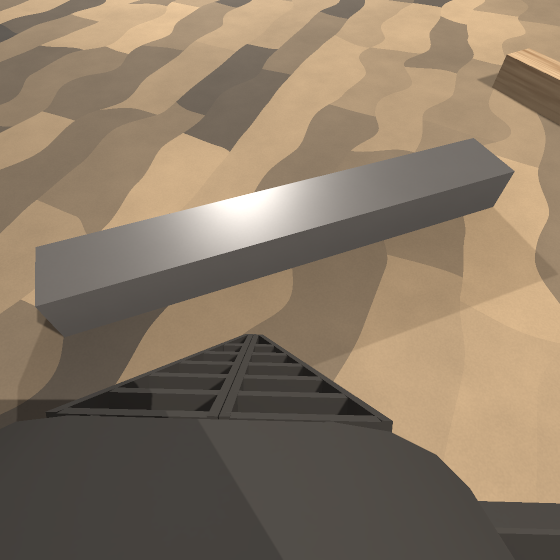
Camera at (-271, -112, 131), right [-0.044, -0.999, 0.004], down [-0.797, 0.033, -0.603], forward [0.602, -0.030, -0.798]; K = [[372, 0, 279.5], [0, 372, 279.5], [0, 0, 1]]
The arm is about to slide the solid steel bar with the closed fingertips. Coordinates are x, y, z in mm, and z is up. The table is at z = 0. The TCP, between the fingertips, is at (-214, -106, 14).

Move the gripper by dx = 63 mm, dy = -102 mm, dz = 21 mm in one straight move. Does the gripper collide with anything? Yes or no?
No

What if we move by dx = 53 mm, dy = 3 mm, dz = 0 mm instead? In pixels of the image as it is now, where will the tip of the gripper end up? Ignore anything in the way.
(245, 241)

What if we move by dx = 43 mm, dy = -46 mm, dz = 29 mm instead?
(380, 202)
